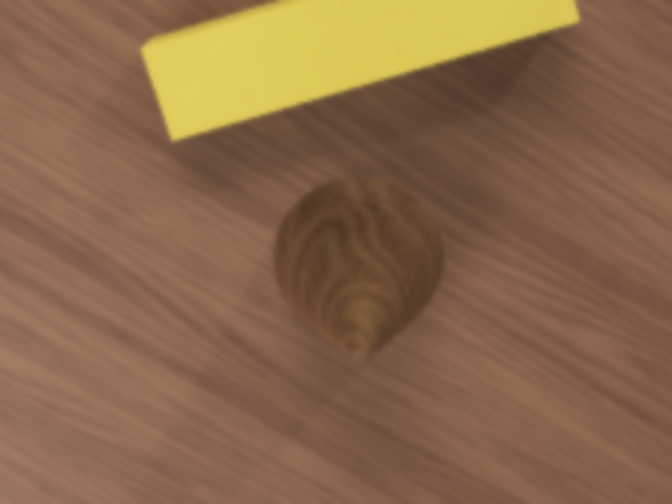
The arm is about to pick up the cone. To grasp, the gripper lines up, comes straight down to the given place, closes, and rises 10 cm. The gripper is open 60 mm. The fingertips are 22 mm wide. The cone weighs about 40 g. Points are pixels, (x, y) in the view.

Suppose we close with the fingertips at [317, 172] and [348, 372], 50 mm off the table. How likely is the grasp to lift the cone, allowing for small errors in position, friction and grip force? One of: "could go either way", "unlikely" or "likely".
likely
